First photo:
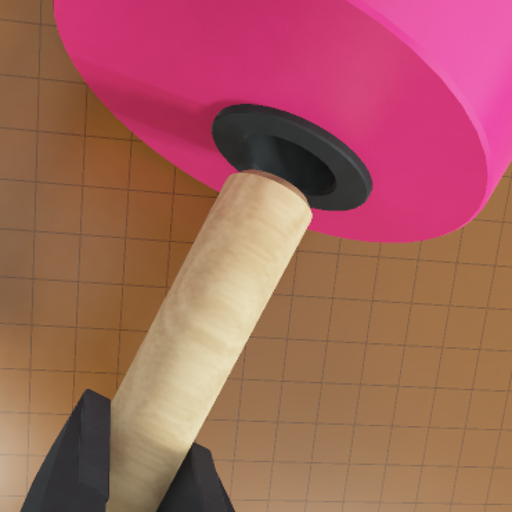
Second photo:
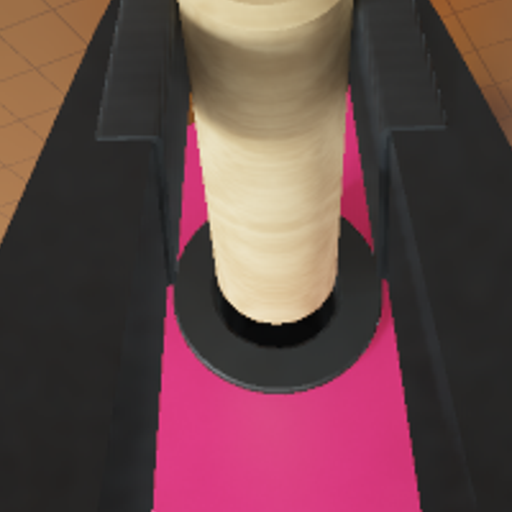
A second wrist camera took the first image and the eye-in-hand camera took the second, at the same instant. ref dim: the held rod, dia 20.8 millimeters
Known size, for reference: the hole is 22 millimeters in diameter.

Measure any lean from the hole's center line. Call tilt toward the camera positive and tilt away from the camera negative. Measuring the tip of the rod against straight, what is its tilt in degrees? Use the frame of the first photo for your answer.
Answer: -2.4°
